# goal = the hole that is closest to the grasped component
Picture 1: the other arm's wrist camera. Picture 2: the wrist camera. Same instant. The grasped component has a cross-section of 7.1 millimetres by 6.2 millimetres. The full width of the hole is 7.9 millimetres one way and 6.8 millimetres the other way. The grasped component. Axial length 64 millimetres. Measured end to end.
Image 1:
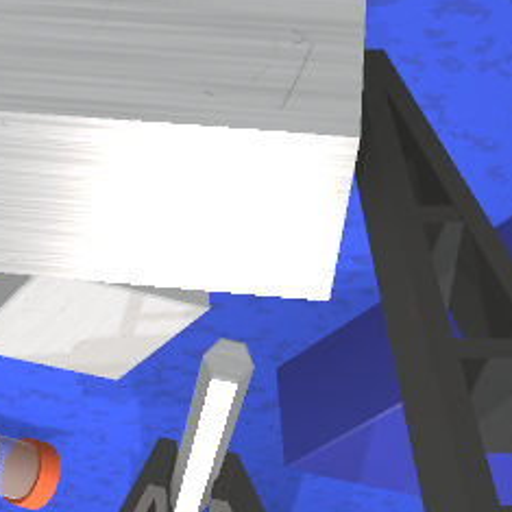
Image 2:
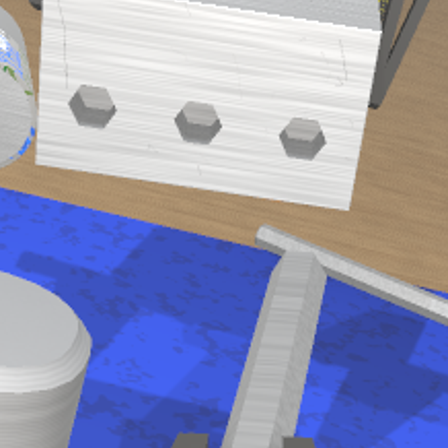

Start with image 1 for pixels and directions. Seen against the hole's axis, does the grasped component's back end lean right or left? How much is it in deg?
left, 5 degrees
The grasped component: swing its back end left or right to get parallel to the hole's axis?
right
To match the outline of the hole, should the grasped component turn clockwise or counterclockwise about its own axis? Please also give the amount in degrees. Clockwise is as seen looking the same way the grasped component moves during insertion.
clockwise, 7 degrees
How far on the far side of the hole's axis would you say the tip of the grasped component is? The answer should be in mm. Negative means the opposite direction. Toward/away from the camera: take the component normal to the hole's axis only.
-4.2
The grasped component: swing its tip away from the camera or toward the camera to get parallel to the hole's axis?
toward
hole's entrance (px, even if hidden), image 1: x=244, y=125
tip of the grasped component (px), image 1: x=229, y=359
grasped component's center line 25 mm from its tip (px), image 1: x=210, y=423
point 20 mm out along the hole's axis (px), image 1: x=239, y=211
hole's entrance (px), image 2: x=302, y=139
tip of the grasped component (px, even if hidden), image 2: x=299, y=272
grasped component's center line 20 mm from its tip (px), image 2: x=282, y=342
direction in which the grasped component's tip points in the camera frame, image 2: [0.10, -0.54, 0.84]
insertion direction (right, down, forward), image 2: [0.01, -0.58, 0.81]
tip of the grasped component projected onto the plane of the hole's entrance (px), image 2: x=304, y=114
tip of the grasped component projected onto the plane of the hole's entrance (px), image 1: x=238, y=160
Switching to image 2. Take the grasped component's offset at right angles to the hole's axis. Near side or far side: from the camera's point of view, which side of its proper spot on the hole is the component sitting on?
Near side
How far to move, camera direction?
4.2 mm away from the camera.
